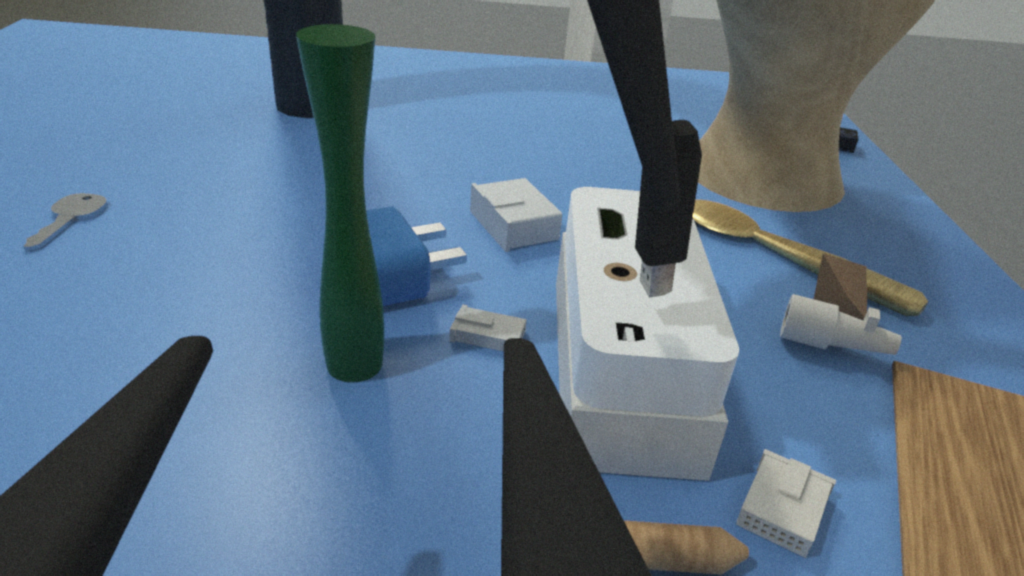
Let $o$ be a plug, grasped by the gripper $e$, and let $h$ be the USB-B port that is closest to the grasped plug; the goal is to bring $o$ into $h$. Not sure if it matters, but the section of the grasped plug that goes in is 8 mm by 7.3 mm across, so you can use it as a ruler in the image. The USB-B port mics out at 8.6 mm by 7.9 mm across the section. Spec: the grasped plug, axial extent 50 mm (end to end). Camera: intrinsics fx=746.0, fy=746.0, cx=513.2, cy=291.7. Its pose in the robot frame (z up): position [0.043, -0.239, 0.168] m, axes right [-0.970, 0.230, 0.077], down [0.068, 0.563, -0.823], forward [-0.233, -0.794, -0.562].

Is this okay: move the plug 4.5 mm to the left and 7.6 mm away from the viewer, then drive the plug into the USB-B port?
Not yet. That move goes the wrong way. Swing the plug's top 5 deg to the right and 6 deg away from the viewer, pivoting on its leading end. Twist it 13 deg clockwise, as seen from its top. Move the plug 4.5 mm to the left and 7.6 mm toward the viewer. Then guide it straight in.
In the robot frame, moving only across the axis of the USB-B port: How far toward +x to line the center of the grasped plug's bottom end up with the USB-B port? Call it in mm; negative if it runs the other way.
+7.6
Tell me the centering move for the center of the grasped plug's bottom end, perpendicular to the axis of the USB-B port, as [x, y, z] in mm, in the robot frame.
[7.6, 4.5, 0.0]
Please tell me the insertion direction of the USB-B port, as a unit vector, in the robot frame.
[0.00, 0.00, -1.00]
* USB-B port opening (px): (630, 332)
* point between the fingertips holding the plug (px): (663, 190)
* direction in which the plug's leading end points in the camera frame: [0.02, 0.78, 0.62]
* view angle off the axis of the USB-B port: 54 deg
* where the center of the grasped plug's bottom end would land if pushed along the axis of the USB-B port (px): (649, 320)
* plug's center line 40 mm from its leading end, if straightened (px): (685, 158)
